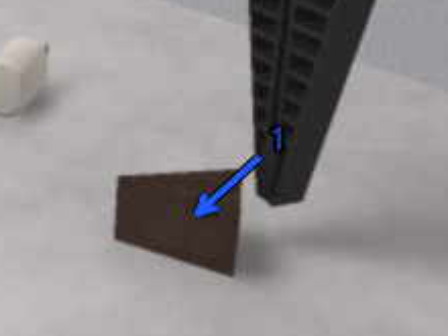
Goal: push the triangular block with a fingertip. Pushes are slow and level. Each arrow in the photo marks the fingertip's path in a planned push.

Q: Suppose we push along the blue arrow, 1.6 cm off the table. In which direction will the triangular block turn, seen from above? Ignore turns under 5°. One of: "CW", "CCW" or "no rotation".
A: CW
